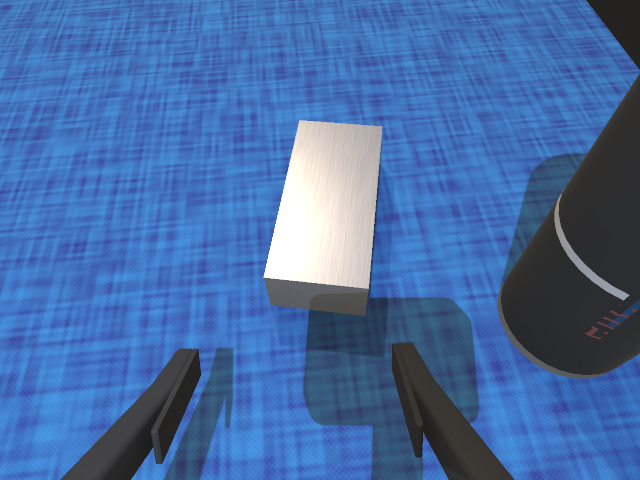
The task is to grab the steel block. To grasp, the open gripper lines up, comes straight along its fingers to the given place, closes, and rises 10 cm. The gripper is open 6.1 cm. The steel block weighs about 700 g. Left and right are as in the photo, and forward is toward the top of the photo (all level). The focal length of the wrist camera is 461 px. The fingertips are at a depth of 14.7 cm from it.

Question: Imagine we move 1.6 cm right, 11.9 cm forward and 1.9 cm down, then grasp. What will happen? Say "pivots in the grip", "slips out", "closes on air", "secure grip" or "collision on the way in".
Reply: pivots in the grip

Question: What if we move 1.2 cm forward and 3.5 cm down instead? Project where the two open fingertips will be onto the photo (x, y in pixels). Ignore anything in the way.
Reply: (225, 360) and (379, 356)

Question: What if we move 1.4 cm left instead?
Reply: (155, 361) and (346, 356)

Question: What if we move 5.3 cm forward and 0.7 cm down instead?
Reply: (223, 237) and (378, 232)

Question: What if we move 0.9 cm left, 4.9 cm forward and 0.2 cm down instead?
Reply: (195, 237) and (355, 232)

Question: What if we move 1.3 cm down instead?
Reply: (209, 373) and (387, 369)

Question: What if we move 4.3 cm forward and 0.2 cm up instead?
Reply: (215, 244) and (382, 240)
